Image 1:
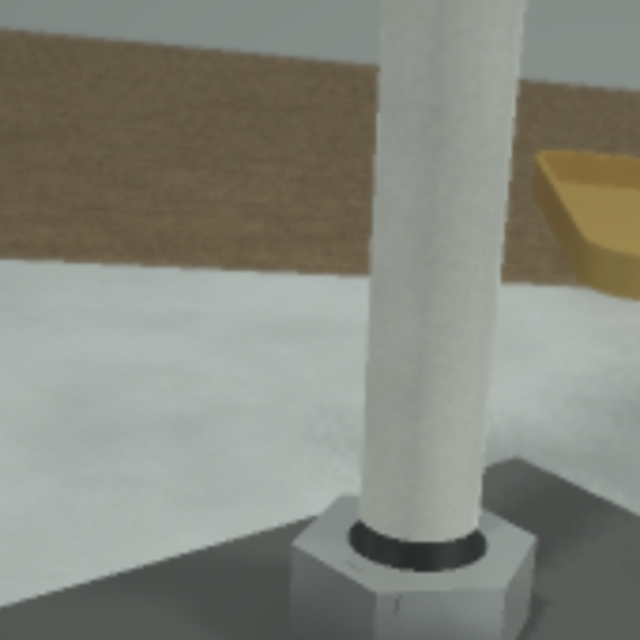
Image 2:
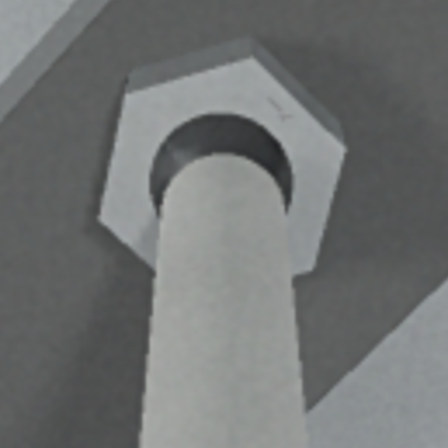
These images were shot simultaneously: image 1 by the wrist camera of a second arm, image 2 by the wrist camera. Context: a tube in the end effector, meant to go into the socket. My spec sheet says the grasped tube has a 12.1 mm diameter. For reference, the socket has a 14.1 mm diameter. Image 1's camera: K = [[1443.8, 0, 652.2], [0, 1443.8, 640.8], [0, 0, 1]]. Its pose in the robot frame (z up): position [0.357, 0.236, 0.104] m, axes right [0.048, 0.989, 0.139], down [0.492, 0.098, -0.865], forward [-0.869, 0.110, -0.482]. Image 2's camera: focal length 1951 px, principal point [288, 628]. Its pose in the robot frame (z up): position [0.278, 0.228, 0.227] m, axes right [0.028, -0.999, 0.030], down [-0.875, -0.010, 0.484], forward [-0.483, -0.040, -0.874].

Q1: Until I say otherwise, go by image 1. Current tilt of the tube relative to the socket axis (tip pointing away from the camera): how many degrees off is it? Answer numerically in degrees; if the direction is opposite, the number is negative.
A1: 0
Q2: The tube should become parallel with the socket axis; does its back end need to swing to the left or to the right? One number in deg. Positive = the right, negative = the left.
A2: 0
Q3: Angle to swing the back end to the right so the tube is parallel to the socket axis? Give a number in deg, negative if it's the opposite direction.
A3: 0
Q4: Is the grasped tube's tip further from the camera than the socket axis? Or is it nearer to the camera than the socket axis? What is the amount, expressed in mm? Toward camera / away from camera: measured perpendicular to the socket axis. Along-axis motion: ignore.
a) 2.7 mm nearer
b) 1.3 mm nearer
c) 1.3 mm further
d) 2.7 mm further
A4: d
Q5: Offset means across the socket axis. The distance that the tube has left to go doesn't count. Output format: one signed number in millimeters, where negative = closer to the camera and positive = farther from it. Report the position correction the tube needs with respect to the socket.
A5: -2.7
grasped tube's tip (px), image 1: [419, 516]
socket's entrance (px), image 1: [418, 539]
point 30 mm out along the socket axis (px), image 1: [438, 244]
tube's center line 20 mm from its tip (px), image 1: [432, 326]
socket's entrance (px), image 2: [221, 184]
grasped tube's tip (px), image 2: [223, 215]
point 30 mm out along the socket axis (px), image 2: [221, 286]
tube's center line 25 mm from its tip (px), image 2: [223, 302]
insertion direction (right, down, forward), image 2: [-0.03, -0.48, 0.87]
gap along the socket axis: 1.4 mm
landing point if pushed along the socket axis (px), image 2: [223, 211]
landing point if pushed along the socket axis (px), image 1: [418, 528]
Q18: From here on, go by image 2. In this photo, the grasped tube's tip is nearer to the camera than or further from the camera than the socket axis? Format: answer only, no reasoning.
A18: further
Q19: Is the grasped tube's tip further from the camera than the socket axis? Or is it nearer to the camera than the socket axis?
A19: further
